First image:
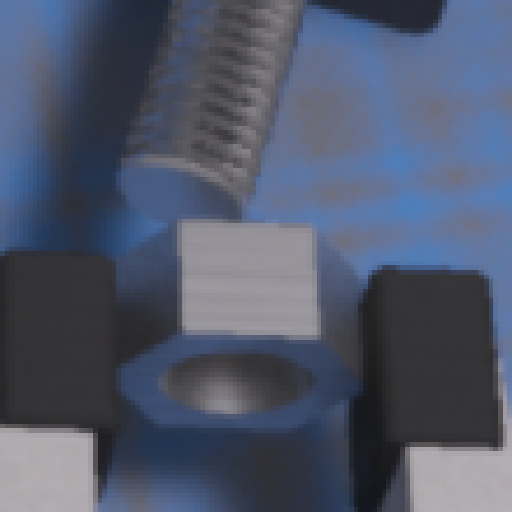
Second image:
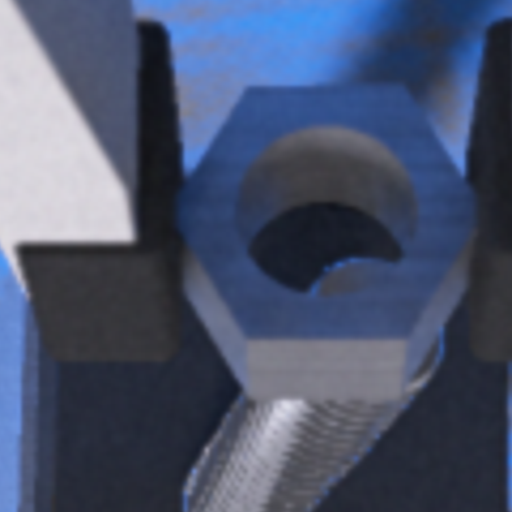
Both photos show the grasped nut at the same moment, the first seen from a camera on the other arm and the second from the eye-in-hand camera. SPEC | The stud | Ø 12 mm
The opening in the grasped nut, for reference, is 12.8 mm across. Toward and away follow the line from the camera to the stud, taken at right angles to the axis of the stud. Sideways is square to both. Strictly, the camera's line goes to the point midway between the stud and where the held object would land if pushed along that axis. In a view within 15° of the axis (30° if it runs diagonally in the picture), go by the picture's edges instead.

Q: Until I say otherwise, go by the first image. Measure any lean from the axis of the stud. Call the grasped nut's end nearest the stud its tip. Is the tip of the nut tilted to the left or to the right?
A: The tip is tilted to the left.

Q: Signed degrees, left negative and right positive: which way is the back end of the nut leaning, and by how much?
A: +17°

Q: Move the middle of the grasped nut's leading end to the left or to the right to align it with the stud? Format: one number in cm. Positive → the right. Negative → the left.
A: -0.6

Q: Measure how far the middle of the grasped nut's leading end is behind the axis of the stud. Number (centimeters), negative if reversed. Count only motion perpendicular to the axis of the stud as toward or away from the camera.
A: 0.1
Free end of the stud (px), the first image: (180, 199)
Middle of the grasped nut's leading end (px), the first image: (231, 269)
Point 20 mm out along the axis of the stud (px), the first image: (118, 407)
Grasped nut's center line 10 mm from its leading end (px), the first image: (236, 380)
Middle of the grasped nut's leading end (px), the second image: (324, 280)
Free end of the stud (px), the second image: (377, 324)
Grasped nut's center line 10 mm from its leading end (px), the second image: (326, 212)
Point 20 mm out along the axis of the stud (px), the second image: (473, 198)
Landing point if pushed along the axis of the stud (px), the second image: (306, 306)
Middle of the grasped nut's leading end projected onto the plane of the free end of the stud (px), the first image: (244, 223)
